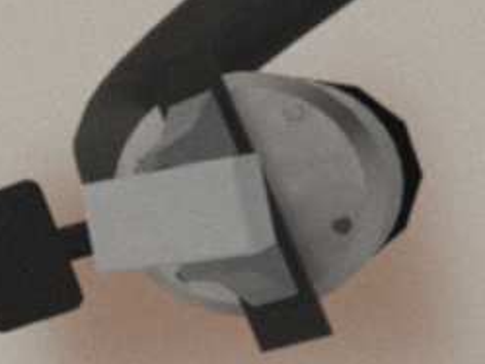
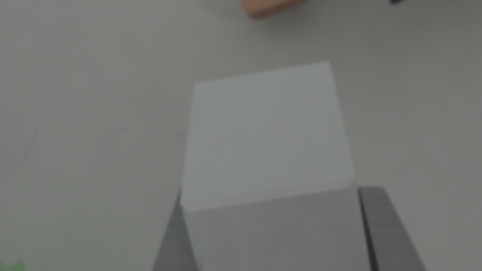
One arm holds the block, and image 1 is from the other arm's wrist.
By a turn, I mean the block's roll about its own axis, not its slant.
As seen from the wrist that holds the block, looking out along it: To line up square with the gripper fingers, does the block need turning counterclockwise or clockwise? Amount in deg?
11° clockwise
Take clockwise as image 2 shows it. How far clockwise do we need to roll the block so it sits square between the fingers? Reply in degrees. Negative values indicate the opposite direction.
11
